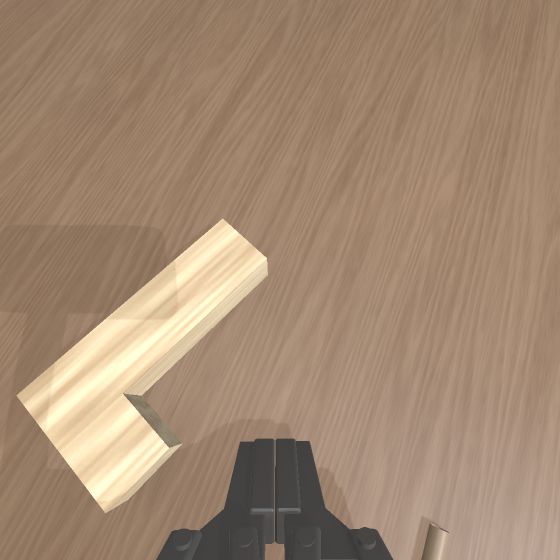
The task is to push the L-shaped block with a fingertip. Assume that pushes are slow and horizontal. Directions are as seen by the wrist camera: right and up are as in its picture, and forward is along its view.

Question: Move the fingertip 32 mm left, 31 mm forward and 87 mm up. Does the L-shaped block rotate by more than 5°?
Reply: Yes

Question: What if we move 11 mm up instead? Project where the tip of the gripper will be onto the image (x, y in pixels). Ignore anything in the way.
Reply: [274, 420]

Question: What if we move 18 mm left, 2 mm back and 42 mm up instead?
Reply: [223, 332]

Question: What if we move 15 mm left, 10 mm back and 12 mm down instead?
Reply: [226, 504]
